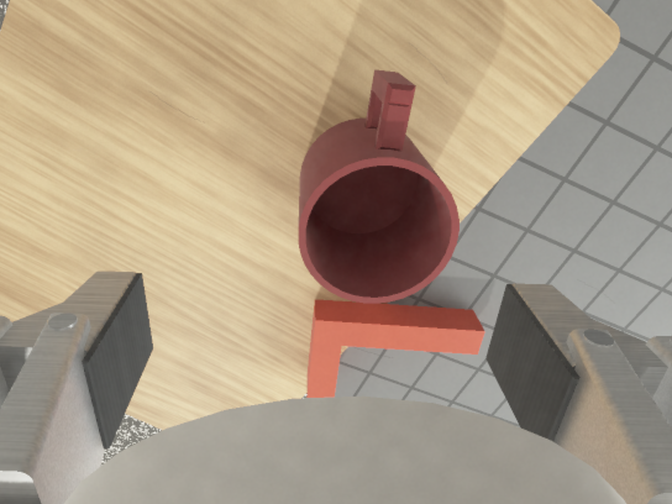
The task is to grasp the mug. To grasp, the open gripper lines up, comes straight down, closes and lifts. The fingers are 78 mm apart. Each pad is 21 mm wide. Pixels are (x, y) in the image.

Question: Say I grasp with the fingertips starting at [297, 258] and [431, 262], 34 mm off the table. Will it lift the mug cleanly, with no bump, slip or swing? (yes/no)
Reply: no
